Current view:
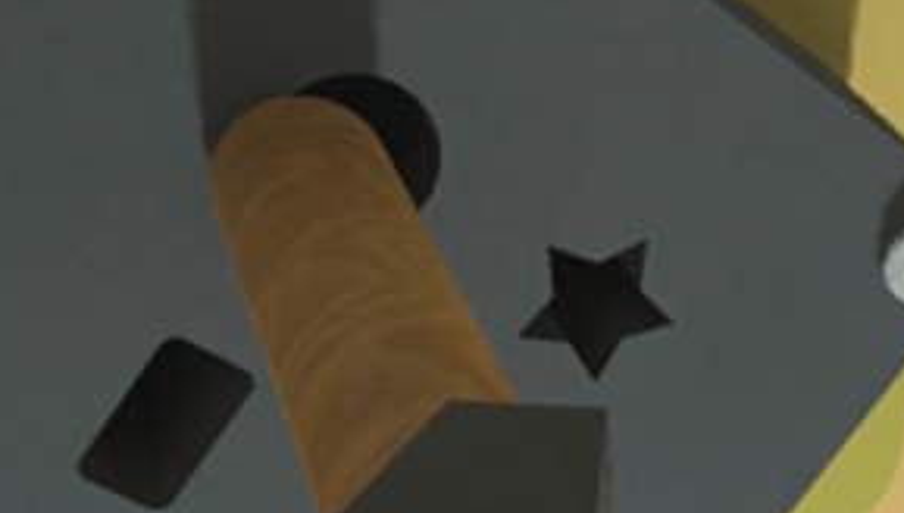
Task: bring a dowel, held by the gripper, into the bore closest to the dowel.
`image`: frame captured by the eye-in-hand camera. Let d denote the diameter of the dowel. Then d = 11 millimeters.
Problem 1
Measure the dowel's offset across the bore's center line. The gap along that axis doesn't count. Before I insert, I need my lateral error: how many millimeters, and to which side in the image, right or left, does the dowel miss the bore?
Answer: 3.6 mm, left
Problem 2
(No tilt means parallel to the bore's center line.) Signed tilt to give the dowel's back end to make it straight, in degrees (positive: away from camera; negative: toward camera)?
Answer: +3°
